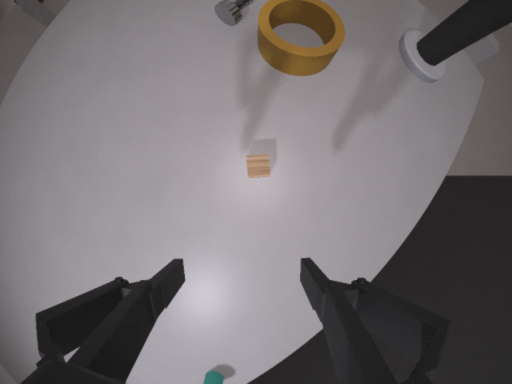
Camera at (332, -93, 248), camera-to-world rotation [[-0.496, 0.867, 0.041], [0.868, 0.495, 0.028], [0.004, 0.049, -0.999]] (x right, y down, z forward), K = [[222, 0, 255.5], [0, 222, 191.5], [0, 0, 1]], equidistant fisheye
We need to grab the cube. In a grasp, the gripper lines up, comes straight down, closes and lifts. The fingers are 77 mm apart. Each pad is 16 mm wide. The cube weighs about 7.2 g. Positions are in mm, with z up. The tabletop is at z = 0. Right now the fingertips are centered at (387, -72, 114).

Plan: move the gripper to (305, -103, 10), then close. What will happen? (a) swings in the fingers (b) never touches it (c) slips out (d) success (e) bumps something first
d
